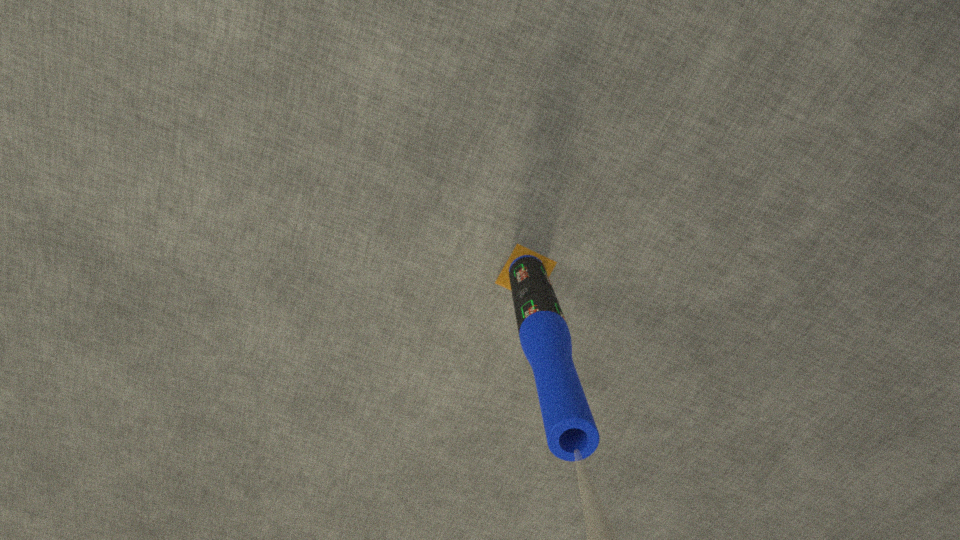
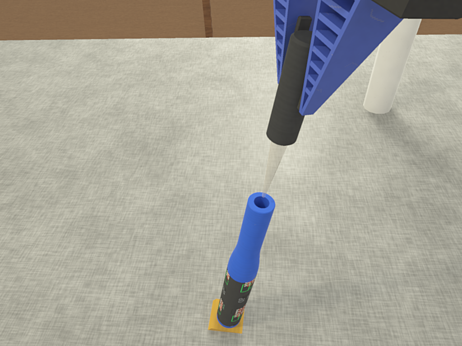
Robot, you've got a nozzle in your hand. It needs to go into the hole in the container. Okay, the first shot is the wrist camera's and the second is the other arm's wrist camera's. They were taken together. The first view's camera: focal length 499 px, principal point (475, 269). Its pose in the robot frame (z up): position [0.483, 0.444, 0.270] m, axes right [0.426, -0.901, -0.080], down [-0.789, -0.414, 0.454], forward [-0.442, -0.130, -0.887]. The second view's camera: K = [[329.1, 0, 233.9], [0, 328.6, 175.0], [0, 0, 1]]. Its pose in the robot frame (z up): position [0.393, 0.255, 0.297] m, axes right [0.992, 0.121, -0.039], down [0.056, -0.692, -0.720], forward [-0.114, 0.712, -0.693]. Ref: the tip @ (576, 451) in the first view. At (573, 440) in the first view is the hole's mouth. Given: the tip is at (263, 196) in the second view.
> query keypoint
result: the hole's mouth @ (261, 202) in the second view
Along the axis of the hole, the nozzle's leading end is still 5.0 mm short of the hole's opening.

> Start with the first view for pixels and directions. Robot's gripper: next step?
It's lined up and straight, so guide it straight in.
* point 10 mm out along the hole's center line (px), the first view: (579, 463)
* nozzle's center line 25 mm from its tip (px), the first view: (596, 519)
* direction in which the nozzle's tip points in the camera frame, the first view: [0.00, -0.32, 0.95]
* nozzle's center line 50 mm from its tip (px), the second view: (285, 122)
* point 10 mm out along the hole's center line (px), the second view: (265, 190)
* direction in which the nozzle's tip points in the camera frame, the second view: [-0.13, 0.69, 0.71]
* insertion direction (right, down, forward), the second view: [-0.13, 0.70, 0.70]
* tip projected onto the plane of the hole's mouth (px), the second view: (261, 202)
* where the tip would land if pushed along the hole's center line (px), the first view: (573, 440)

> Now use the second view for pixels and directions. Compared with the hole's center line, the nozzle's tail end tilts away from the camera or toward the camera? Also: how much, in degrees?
0°

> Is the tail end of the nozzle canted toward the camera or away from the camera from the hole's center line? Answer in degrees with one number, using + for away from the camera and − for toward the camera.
0
